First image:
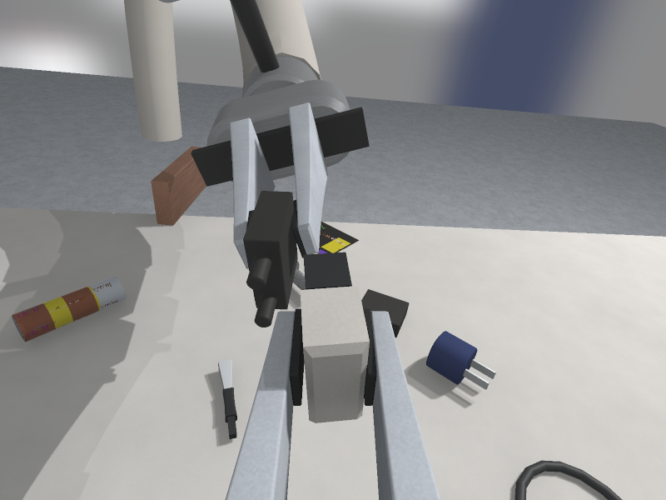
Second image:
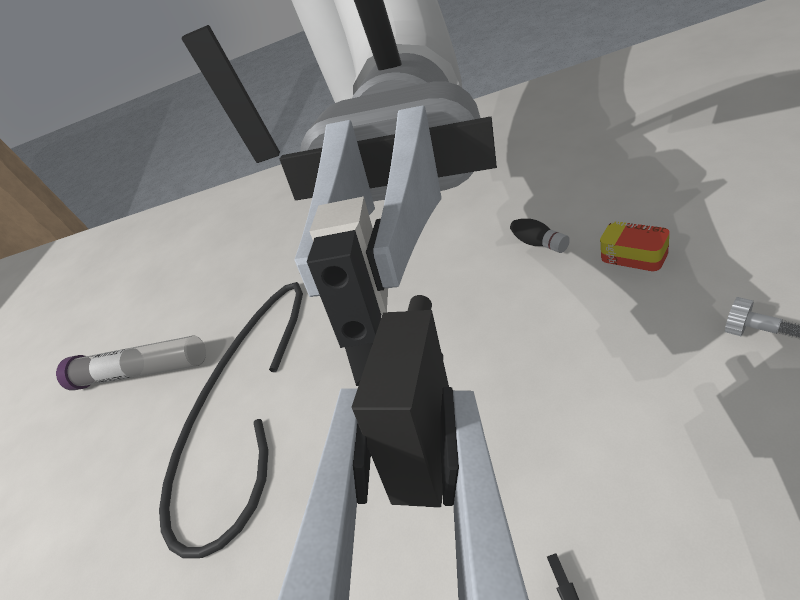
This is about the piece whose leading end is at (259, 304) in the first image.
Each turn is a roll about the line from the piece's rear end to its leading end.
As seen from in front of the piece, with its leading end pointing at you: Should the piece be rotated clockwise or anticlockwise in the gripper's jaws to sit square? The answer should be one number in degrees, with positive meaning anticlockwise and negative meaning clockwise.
12.6
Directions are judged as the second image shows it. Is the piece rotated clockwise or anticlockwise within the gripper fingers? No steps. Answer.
Anticlockwise
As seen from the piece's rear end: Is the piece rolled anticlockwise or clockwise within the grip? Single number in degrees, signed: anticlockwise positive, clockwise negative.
12.6
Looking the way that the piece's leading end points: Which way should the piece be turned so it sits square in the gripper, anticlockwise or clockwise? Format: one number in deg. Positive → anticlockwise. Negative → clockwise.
-12.6
